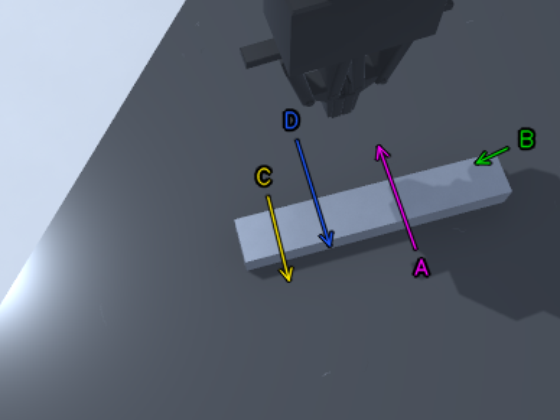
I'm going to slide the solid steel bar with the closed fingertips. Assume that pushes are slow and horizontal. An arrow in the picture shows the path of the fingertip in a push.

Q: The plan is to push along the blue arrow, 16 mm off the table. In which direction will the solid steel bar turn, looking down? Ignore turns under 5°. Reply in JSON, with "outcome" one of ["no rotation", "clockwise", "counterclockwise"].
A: {"outcome": "counterclockwise"}

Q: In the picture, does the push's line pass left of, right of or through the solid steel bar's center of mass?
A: Left of it

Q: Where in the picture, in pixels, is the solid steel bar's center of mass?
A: (373, 210)

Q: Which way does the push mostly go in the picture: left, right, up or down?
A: down
